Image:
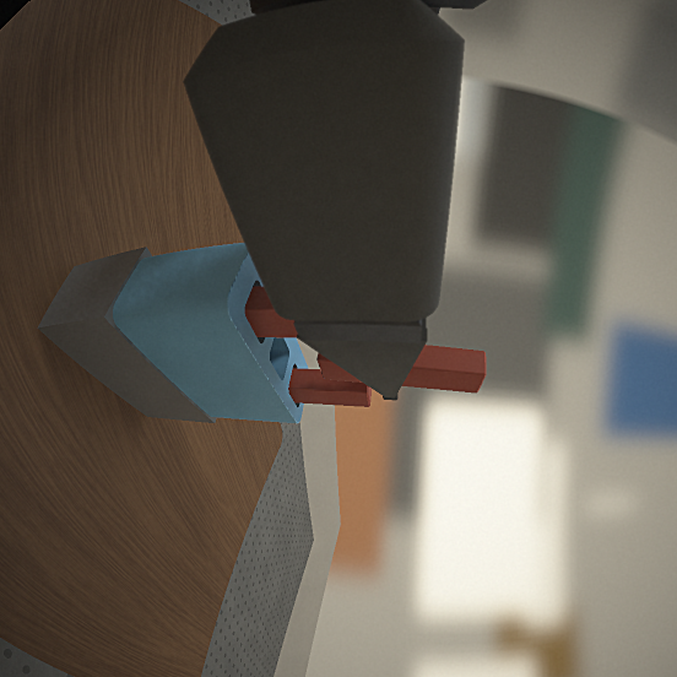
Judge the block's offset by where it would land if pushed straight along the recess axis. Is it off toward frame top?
No
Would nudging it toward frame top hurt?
No
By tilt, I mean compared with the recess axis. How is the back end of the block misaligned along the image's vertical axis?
Tilted down
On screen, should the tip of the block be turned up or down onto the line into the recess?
down
